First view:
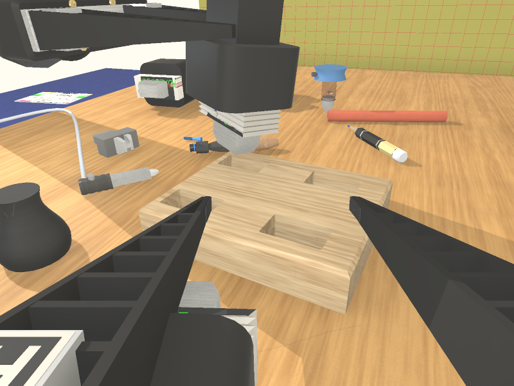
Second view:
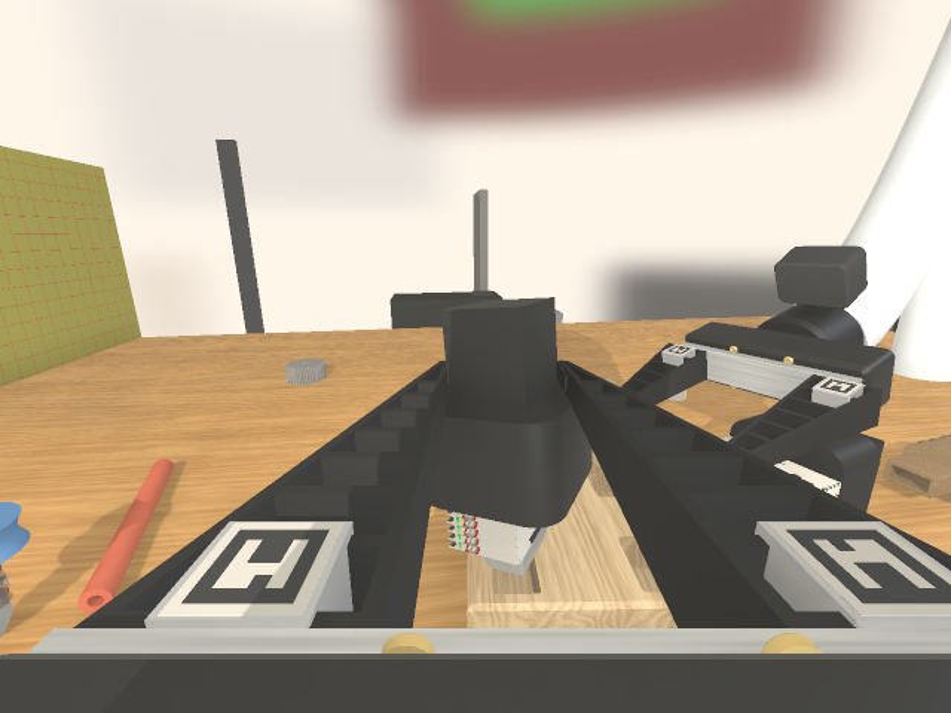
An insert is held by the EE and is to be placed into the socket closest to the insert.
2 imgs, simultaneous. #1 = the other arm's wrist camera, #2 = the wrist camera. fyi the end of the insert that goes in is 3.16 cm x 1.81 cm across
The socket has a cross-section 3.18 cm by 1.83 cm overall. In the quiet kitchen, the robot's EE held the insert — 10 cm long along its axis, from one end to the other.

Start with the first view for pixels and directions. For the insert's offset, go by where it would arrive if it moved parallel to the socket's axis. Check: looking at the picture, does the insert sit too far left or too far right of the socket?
Too far left
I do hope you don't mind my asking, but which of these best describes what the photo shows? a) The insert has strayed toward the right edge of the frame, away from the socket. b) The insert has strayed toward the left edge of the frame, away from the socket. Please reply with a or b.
b
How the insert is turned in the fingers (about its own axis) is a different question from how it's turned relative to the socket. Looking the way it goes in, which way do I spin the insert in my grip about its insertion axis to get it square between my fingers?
Counterclockwise
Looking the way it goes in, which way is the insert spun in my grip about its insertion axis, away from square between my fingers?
Clockwise
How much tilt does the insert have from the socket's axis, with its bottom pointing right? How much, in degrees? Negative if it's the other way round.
-6.1
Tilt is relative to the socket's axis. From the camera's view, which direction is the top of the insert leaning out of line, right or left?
Right
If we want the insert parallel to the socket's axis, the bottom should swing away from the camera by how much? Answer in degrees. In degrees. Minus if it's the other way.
0.8
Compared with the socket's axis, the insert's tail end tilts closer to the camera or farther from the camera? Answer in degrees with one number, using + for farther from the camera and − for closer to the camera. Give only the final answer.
0.8
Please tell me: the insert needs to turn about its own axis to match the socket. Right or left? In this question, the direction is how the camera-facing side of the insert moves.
right
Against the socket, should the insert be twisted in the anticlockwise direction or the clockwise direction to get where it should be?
anticlockwise
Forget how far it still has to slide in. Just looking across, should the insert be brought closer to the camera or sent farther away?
closer
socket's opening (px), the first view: [243, 162]
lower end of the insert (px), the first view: [235, 146]
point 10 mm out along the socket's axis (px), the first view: [243, 149]
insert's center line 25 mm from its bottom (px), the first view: [237, 110]
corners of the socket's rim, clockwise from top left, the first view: [216, 163], [231, 154], [270, 162], [258, 172]
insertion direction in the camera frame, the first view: [0.02, 0.88, 0.48]
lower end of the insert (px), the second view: [517, 551]
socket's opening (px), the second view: [514, 563]
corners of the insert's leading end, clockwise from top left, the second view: [513, 531], [544, 538], [523, 576], [488, 566]
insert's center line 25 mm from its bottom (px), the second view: [513, 494]
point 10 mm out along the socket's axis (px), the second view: [514, 543]
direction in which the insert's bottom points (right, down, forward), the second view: [0.08, 0.98, 0.19]
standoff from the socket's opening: 11 mm
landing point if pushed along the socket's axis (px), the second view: [517, 574]
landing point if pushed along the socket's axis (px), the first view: [235, 161]
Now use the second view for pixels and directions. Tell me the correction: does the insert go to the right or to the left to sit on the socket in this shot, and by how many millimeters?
To the left, 1 millimeter
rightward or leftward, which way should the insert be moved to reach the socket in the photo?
leftward
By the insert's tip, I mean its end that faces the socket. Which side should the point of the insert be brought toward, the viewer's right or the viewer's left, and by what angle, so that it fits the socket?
The viewer's left, 4.4°
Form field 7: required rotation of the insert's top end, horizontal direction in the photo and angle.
Right, 4.4°
